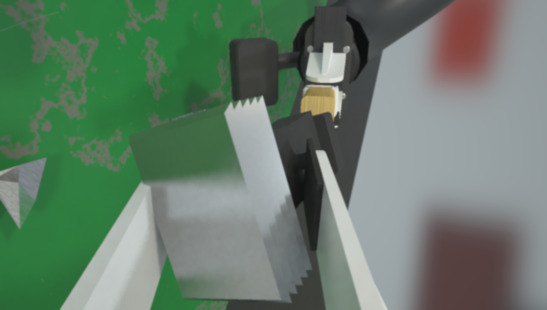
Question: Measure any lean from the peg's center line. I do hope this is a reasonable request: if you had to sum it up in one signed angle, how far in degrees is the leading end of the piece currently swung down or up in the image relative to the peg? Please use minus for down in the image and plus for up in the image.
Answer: -3.2°
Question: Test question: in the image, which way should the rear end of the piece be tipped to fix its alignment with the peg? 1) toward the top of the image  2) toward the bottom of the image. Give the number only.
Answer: 2
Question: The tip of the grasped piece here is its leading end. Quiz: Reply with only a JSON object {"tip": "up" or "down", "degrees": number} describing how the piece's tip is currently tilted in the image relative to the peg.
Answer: {"tip": "down", "degrees": 3.2}
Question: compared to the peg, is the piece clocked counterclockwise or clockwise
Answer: counterclockwise
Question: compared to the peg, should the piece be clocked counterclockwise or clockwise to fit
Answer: clockwise
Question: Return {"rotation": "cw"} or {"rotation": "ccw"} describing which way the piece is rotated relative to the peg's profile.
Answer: {"rotation": "ccw"}
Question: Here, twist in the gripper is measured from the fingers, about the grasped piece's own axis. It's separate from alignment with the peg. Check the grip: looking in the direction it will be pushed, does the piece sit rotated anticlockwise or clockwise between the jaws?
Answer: It sits rotated anticlockwise between the jaws.
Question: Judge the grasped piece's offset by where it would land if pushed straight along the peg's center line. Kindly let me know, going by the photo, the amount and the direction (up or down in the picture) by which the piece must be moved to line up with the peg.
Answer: Up, 3 mm
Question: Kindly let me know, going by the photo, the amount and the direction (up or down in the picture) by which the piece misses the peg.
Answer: Down, 3 mm
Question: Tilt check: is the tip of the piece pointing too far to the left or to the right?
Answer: right
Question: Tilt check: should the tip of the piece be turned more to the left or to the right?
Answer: left
